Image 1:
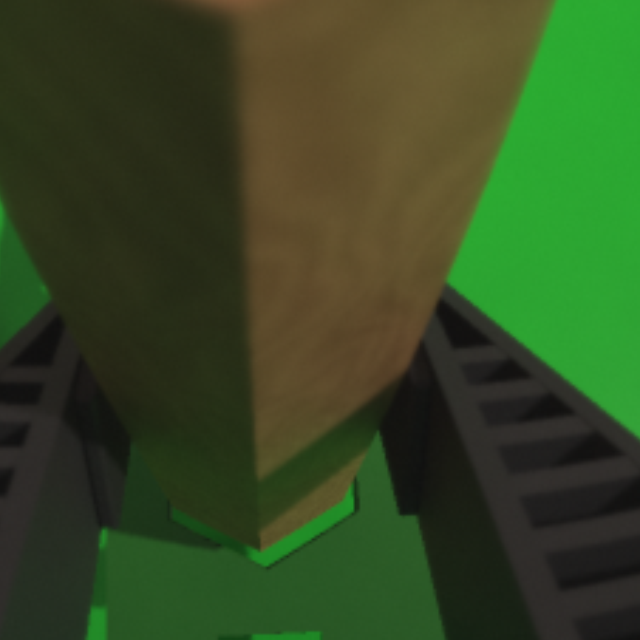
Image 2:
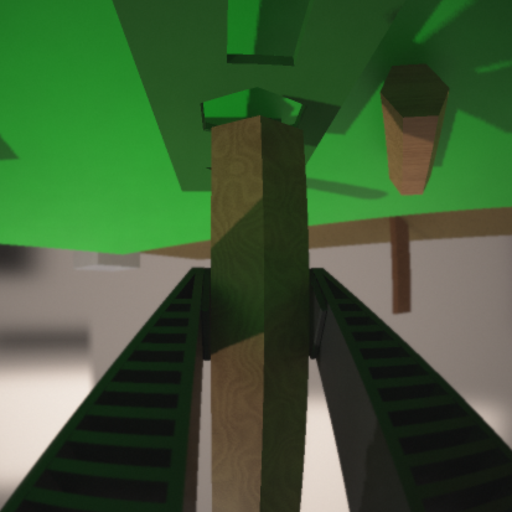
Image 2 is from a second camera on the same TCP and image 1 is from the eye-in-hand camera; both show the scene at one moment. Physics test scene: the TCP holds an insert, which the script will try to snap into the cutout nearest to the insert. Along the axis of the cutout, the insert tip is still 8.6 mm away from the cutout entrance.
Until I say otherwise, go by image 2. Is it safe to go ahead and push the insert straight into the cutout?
Yes. It's lined up and straight, so push it straight in.
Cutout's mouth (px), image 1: [261, 464]
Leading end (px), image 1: [256, 459]
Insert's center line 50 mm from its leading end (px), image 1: [251, 363]
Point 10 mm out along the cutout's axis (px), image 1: [260, 452]
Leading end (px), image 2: [255, 139]
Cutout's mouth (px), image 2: [252, 118]
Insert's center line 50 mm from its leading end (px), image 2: [258, 290]
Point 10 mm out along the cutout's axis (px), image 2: [253, 143]
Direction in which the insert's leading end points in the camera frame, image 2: [0.00, -1.00, 0.02]
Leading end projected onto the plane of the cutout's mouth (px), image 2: [254, 116]
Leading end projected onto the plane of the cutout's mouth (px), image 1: [256, 469]
